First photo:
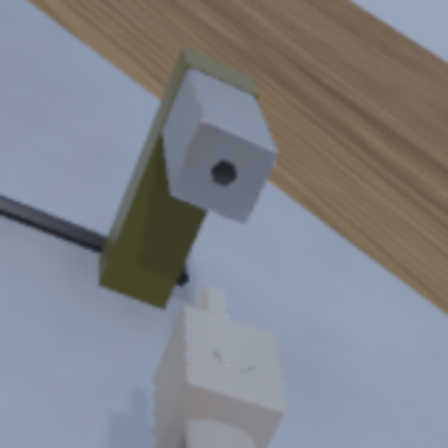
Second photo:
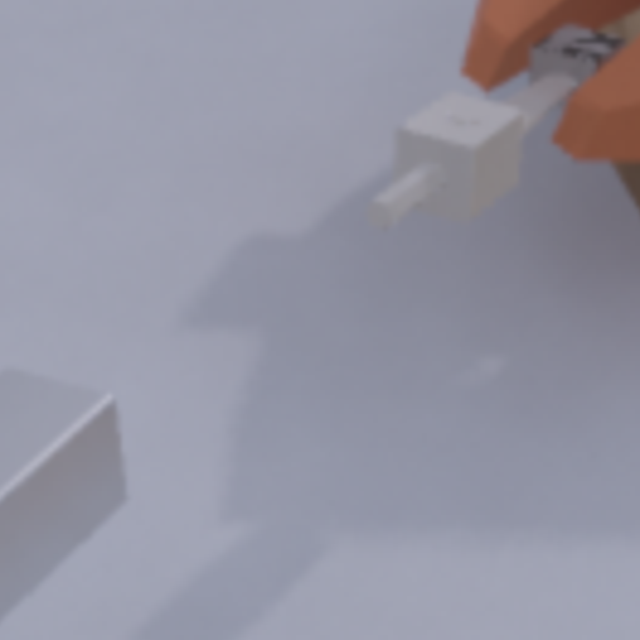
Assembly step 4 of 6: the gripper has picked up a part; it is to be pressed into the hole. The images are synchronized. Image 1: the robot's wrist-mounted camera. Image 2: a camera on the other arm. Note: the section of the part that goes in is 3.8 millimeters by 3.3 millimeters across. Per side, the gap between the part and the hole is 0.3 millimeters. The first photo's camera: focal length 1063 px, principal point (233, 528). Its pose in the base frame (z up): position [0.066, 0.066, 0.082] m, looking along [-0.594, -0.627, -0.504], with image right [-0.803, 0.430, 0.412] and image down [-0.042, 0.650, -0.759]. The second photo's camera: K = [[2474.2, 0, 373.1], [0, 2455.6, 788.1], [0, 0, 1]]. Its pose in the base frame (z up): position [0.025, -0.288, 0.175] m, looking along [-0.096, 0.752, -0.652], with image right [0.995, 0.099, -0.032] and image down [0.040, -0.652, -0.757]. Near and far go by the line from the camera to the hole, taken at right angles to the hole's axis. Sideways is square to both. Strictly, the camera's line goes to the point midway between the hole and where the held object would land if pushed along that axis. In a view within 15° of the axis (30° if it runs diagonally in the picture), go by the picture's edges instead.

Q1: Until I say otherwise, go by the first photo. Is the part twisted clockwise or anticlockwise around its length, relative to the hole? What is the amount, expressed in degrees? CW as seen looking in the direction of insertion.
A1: Can't tell exactly from this view: probably between 10 degrees clockwise and 18 degrees anticlockwise. A closer look or another angle would help.

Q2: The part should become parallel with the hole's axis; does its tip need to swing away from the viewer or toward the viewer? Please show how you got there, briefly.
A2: If it were straight, the part would be seen about 24° from end-on
It's seen about 28° from end-on
Its back end leans 28 - 24 = 4° away from the viewer, so its tip points toward the viewer
Final answer: away

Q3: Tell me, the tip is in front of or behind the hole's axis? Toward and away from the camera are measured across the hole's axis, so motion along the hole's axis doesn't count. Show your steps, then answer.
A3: The first photo: tip at (210, 299), hole at (224, 173)
The second photo: tip at (379, 215), hole at (67, 434)
Let g be the gap along the axis, d the offset away from the first photo's camera, and s the offset to the right in the first photo
s ≈ -5.6 mm
In the first photo it looks 12.9 mm out along the axis: 0.31 g + 0.95 d + 0.05 s = 12.9
In the second photo it looks 43.8 mm out along the axis: 0.74 g - 0.67 d - 0.09 s = 43.8
Solving: g = 54.9 mm, d = -4.0 mm
Final answer: in front

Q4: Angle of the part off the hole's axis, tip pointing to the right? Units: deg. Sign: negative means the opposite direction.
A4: +3
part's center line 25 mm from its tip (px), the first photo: (218, 420)
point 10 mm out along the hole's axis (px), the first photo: (229, 194)
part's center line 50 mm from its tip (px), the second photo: (563, 79)
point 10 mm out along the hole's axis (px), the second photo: (119, 387)
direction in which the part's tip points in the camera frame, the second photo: [-0.48, 0.52, -0.71]
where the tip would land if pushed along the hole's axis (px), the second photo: (124, 449)
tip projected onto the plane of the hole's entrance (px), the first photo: (183, 156)

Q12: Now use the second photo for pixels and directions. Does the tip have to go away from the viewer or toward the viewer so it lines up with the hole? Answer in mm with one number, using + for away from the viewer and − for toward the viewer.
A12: +4.8

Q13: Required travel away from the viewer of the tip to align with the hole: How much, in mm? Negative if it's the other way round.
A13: +4.8

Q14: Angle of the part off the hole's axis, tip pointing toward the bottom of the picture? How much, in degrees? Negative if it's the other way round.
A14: -4

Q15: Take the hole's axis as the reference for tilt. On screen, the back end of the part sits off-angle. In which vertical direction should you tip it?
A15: Up
